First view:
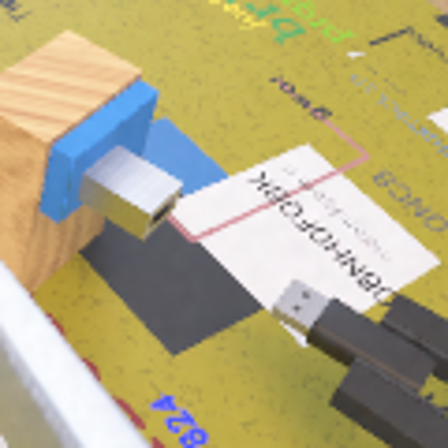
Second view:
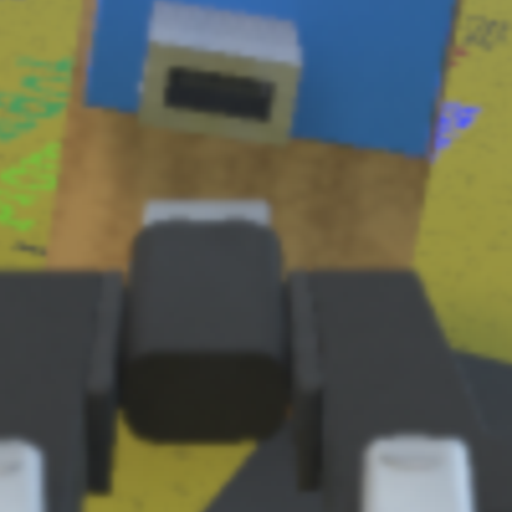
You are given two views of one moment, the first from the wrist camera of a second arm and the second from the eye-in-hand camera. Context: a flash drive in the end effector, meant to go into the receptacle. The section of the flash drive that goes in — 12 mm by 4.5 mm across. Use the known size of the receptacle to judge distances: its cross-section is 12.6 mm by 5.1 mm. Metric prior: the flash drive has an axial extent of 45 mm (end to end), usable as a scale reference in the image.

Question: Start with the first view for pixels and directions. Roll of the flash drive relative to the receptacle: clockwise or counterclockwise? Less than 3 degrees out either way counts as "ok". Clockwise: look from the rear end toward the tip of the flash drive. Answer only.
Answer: counterclockwise
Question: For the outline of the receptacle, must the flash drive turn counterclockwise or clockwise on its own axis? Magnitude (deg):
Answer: clockwise, 8 degrees
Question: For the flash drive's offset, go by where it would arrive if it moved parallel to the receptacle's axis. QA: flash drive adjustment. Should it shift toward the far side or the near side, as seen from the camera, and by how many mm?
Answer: Near side, 1.4 mm
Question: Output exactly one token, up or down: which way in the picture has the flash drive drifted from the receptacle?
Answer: down
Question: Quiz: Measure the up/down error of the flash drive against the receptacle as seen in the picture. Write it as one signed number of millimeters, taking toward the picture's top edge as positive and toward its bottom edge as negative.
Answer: -2.7 mm
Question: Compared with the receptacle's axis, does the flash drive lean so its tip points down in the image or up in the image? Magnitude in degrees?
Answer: 0 degrees
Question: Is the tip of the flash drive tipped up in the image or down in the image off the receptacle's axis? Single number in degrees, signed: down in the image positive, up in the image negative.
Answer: 0
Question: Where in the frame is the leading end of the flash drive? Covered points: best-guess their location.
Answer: [281, 295]
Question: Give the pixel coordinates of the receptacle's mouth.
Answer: [163, 211]
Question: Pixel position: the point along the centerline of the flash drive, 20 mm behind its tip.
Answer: [344, 334]
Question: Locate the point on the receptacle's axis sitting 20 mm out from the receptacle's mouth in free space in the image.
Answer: [223, 248]
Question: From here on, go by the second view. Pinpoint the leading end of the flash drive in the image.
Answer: [207, 223]
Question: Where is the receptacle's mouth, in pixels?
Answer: [219, 94]
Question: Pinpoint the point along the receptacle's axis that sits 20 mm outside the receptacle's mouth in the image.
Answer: [220, 140]
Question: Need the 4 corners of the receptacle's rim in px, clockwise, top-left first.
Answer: [168, 64], [276, 81], [269, 123], [161, 106]
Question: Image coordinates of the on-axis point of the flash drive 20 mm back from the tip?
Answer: [206, 291]
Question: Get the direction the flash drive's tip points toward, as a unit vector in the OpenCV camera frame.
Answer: [-0.15, -0.30, 0.94]
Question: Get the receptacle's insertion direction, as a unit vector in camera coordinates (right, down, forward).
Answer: [-0.15, -0.30, 0.94]
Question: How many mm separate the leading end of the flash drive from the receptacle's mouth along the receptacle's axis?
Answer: 40.5 mm
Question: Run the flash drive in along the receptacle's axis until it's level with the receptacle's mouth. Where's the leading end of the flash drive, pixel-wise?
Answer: [208, 117]
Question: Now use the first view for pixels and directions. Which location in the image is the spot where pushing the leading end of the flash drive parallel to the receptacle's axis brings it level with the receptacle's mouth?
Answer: [159, 220]
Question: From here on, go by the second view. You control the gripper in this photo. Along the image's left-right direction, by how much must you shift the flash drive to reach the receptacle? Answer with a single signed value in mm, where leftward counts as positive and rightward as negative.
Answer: -1.4 mm
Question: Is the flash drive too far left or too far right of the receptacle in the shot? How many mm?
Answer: Left, 1.4 mm
